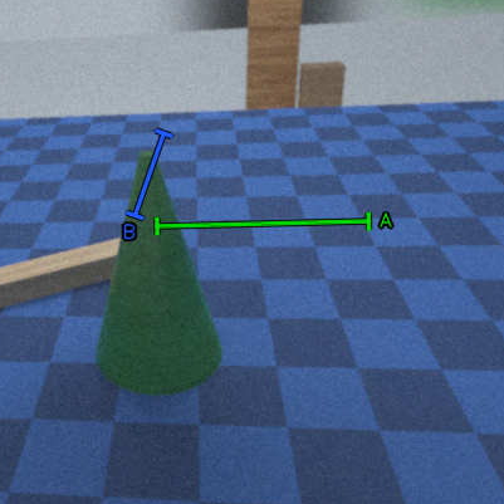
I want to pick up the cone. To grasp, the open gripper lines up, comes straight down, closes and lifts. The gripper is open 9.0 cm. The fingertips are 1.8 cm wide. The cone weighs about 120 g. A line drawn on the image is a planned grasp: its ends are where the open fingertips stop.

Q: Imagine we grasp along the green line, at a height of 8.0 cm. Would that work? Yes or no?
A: No
